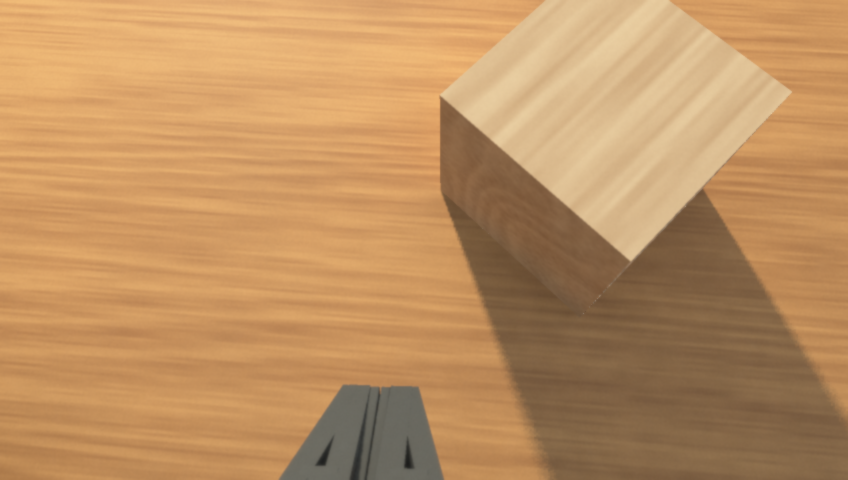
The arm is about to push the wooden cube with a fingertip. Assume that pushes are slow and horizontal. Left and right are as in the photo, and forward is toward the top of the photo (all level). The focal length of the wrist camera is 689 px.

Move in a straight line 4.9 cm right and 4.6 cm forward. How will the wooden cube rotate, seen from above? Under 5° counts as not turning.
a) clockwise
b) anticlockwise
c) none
b
